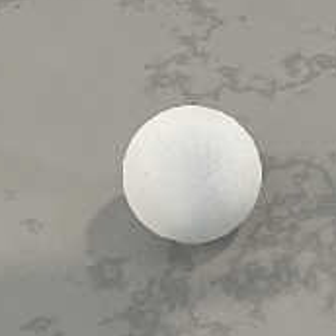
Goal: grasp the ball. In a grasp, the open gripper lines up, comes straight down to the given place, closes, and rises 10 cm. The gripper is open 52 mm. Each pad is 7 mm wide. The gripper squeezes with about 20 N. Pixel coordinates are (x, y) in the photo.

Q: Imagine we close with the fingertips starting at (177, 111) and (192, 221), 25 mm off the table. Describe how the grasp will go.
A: It's held firmly, and lifts cleanly.
